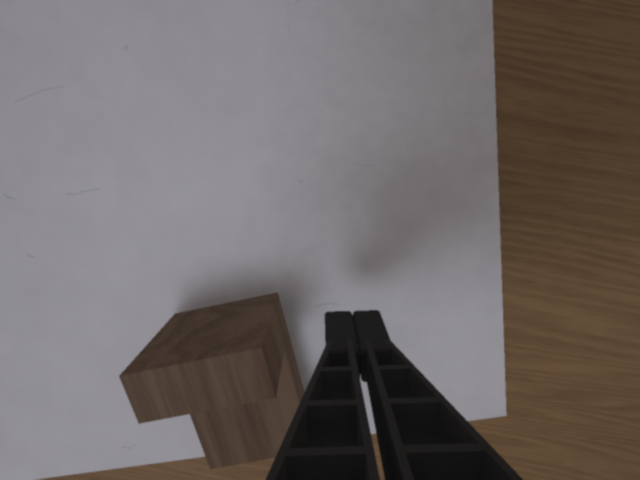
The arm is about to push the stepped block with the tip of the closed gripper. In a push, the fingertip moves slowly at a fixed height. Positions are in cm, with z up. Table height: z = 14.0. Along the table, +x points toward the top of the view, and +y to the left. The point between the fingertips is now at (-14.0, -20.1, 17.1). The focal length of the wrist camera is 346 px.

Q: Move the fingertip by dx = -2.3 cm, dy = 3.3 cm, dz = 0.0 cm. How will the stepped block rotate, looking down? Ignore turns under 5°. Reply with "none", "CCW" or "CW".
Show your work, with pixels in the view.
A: The push goes from (352, 323) to (262, 378).
In the view, it goes mostly left.
The center of mass is at (234, 376). Projected to the push's height, it's at (224, 402).
The push's line passes through the center of mass.
Pushing left, through the center of mass, slides it with almost no turn.
Answer: none

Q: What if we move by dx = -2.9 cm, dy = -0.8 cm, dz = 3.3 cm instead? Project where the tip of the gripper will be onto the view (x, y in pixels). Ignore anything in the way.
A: (387, 470)

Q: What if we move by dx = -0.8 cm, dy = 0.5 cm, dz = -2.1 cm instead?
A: (334, 317)

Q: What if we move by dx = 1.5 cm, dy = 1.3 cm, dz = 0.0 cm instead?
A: (315, 284)

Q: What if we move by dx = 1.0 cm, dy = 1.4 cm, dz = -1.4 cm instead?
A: (313, 282)
